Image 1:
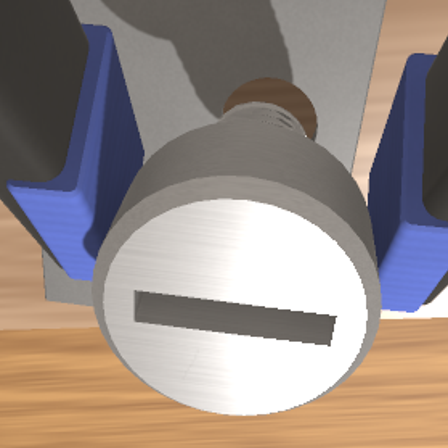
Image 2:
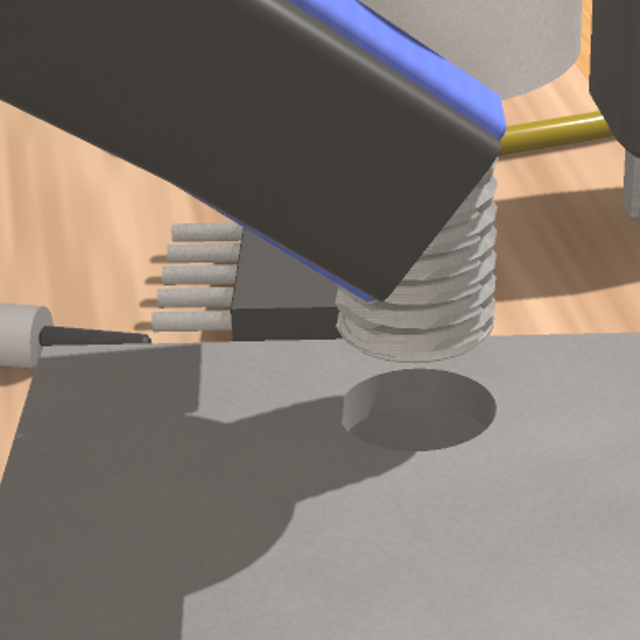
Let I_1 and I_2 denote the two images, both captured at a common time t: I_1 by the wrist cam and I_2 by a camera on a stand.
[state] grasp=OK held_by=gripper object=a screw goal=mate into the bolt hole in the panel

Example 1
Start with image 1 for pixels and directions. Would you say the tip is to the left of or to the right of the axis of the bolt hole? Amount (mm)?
left, 1.1 mm

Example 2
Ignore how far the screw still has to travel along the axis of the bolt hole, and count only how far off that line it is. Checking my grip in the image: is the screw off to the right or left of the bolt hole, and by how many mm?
Left, 1.1 mm

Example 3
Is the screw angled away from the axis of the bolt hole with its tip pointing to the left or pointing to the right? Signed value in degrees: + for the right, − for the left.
0

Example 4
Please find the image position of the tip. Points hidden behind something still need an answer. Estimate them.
(259, 150)

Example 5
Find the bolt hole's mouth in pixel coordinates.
(268, 126)

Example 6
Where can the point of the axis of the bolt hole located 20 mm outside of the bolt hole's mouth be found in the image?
(262, 166)

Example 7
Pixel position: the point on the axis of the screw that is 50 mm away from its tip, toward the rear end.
(237, 296)

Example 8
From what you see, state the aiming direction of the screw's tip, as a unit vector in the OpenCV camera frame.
[0.07, -0.57, 0.82]

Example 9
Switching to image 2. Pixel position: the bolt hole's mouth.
(417, 408)

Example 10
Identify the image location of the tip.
(416, 326)

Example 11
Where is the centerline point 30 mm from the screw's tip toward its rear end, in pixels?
(411, 94)

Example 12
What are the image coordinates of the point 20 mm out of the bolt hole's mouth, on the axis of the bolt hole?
(414, 268)

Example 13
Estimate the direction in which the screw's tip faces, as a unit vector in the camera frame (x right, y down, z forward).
[0.04, 0.80, 0.60]

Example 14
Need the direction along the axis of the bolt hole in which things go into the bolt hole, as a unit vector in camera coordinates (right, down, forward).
[0.04, 0.80, 0.60]

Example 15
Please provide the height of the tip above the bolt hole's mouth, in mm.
12.6 mm

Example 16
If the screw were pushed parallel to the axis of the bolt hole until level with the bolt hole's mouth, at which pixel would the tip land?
(417, 413)

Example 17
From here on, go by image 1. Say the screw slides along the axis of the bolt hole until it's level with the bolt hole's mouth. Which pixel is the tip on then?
(263, 126)

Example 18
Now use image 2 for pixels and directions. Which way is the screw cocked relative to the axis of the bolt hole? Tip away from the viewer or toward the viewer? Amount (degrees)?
0°
